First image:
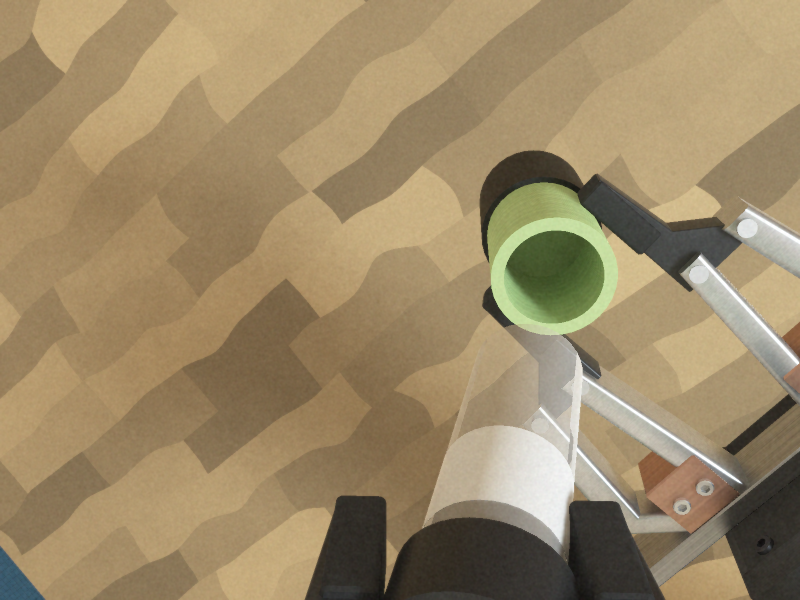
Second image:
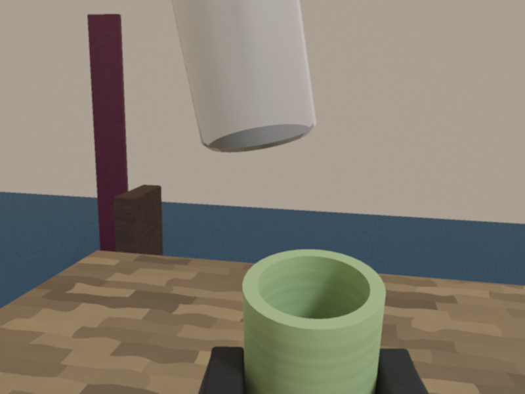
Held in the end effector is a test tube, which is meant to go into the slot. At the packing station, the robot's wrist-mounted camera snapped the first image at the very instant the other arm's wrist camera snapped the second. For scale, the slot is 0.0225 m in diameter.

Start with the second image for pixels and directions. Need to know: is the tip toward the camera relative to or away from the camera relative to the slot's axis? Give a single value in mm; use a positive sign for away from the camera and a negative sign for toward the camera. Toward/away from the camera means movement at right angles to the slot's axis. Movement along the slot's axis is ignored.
0.6

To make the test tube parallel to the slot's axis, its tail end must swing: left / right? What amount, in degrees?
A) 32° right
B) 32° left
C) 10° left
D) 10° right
D

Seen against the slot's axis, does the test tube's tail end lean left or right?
Left

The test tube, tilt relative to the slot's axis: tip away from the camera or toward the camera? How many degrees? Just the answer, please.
4° toward

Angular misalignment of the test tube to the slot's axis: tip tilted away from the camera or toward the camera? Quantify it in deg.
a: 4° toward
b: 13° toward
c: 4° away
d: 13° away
a

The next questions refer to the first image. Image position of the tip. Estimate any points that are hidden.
(528, 368)

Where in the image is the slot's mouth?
(553, 278)

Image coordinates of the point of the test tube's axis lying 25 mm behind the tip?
(513, 444)

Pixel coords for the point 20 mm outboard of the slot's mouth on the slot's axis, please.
(564, 312)

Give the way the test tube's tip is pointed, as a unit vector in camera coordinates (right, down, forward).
[0.24, -0.44, 0.87]

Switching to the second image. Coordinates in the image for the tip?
(259, 137)

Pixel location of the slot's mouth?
(313, 284)

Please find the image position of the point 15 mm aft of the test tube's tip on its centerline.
(244, 51)

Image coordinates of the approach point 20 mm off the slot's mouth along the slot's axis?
(317, 192)

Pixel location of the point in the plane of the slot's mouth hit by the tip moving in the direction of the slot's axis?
(260, 281)

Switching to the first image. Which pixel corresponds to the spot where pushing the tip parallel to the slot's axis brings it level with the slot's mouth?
(518, 308)
